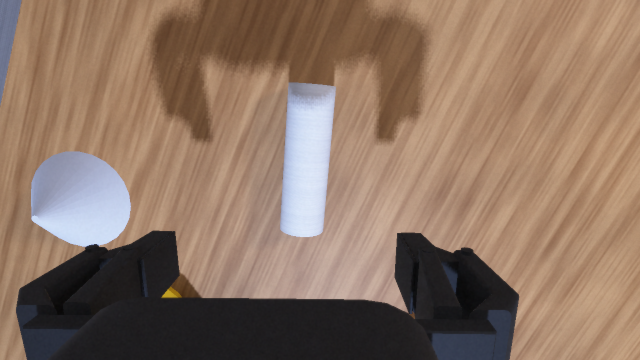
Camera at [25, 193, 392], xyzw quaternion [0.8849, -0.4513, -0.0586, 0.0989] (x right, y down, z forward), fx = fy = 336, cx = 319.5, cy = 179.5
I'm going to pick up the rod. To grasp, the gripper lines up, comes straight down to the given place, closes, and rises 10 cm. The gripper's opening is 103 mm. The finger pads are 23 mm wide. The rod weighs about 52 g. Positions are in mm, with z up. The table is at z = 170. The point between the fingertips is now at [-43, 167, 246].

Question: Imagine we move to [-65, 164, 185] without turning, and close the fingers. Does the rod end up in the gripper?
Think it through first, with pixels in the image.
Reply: Open fingertips: [203, 239] and [358, 240]
Their height above the table: 15 mm
Way in: clear.
The fingers overlap it by 13 mm from their tips.
They only catch its edge, so the first finger pushes it aside.
Answer: No.

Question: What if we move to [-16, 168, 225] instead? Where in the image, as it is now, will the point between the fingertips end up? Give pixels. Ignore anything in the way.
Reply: [317, 196]

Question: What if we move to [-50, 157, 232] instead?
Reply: [295, 263]

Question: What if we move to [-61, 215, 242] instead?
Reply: [181, 222]

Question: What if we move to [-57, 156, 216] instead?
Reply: [293, 260]
